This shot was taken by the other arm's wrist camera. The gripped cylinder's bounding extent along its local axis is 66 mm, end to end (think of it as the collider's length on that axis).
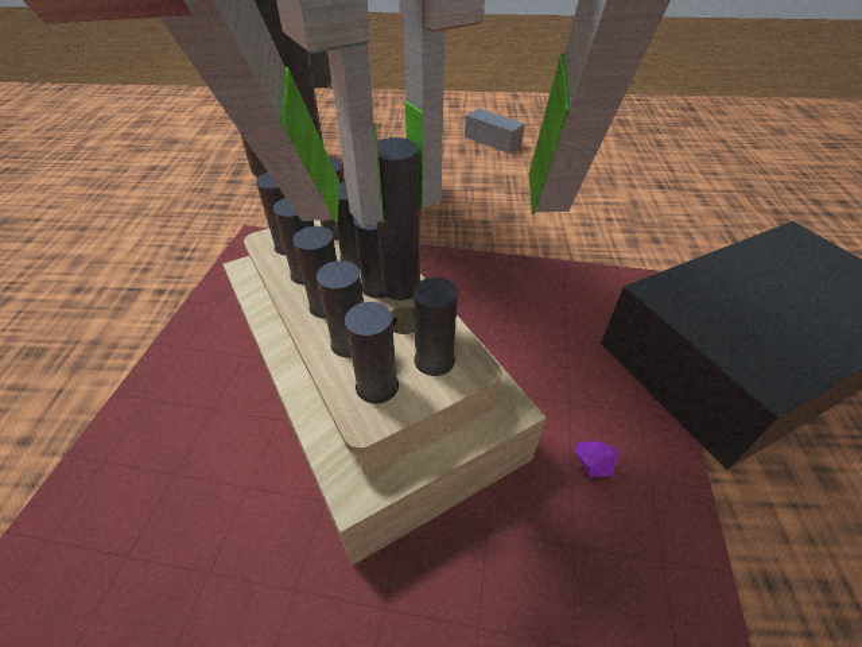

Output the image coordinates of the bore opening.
(404, 320)
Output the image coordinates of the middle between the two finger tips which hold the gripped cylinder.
(396, 209)
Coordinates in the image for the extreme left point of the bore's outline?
(385, 321)
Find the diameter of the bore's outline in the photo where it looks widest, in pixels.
38
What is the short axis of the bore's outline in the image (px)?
27
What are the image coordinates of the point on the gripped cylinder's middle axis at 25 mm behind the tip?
(399, 242)
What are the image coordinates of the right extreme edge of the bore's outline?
(423, 319)
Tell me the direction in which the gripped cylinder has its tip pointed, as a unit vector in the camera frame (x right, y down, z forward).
[0.00, 0.69, 0.72]
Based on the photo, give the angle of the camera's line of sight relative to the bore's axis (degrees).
44
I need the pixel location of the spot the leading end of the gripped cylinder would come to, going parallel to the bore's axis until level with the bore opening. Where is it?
(403, 318)
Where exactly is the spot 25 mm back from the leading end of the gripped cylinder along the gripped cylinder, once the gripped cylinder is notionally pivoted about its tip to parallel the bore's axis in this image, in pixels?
(399, 242)
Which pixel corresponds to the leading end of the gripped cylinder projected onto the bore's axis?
(403, 288)
